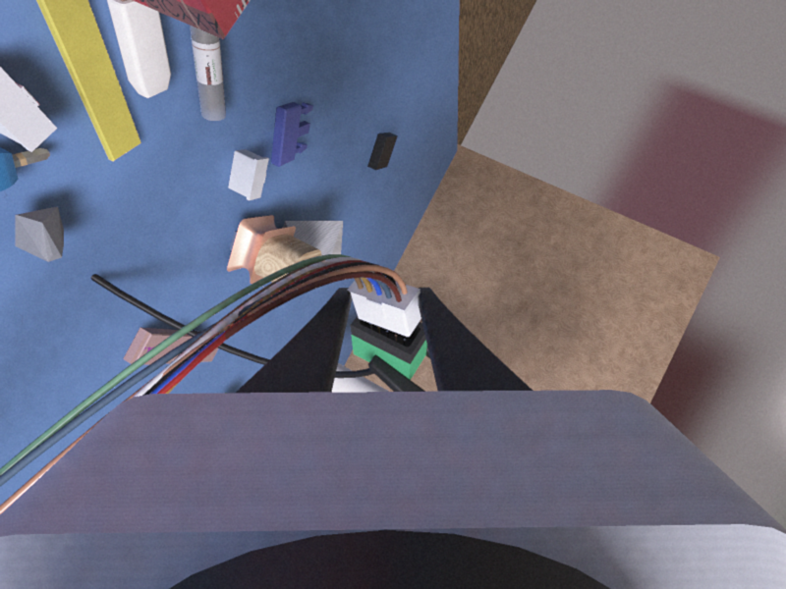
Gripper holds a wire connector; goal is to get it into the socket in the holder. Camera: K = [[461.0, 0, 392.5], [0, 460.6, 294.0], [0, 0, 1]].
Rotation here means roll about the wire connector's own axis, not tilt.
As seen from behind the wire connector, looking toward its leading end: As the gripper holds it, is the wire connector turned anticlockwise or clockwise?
Clockwise
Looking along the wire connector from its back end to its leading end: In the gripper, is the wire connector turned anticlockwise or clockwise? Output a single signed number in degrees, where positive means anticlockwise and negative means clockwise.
-31
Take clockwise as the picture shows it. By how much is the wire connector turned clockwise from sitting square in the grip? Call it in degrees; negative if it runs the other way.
31
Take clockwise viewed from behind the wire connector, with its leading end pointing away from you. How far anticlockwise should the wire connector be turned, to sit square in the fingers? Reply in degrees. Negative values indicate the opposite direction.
31
